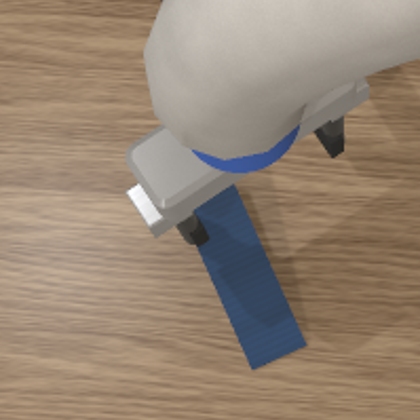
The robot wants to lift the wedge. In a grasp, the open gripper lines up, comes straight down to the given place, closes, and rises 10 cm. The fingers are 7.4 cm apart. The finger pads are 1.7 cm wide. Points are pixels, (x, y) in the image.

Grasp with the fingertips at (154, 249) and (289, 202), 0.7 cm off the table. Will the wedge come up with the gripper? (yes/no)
yes
